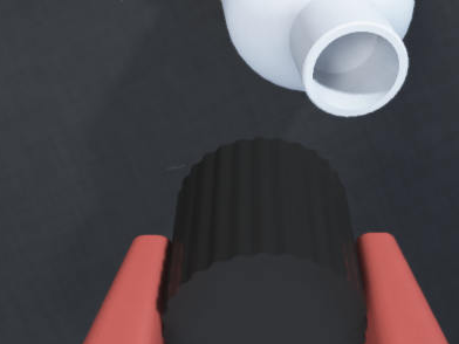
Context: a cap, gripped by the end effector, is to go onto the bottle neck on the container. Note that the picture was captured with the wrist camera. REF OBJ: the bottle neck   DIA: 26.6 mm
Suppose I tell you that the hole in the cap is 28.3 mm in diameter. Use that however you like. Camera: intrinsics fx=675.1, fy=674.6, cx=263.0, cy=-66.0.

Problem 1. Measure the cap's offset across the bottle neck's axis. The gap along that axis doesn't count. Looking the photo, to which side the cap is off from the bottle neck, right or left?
Left
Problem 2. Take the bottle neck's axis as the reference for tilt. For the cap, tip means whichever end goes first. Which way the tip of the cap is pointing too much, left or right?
It points too much to the right.
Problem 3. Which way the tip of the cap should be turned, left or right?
It should be turned to the left.
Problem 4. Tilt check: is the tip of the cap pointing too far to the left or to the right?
right
